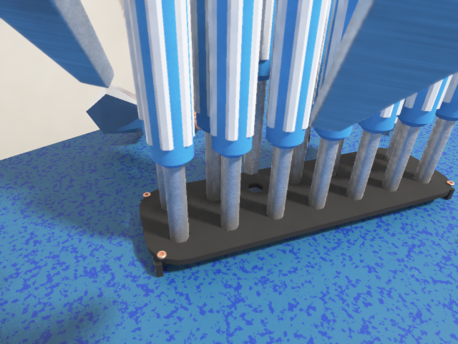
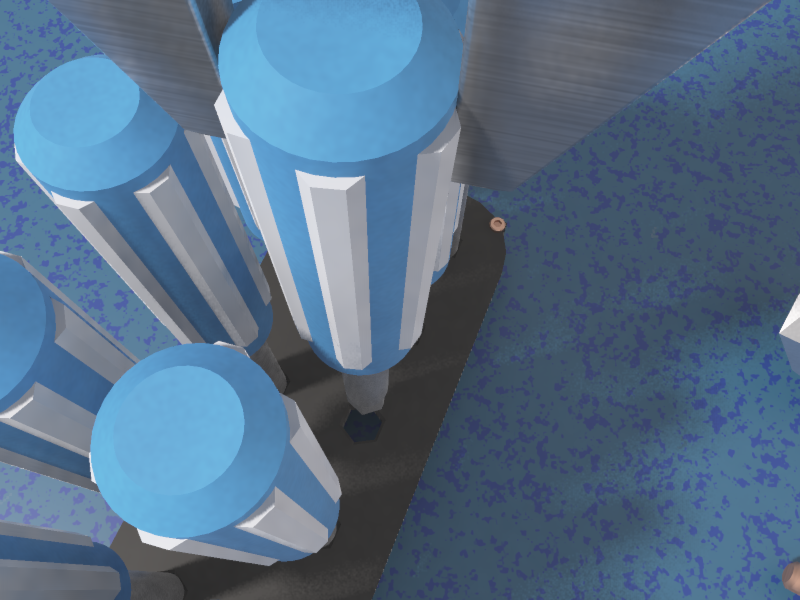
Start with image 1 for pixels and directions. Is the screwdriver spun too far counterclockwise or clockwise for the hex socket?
Counterclockwise
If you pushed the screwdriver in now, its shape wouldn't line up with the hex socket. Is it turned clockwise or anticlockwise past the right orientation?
It's turned anticlockwise past it.
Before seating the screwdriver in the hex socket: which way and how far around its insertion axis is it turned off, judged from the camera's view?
counterclockwise 10.1°
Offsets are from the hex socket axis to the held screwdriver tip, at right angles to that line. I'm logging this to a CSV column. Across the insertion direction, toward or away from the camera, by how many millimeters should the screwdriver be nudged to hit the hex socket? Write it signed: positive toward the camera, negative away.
-1.6
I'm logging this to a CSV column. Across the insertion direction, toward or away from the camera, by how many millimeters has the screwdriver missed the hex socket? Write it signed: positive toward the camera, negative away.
1.6
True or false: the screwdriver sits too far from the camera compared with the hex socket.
False
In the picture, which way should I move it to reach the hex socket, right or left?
right
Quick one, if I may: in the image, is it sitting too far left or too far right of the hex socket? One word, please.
left
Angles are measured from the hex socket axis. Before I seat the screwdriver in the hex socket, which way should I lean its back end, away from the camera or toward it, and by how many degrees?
Toward the camera, by 2.8 degrees.
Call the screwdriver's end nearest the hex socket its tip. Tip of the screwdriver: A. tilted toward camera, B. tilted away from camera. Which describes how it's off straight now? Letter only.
A
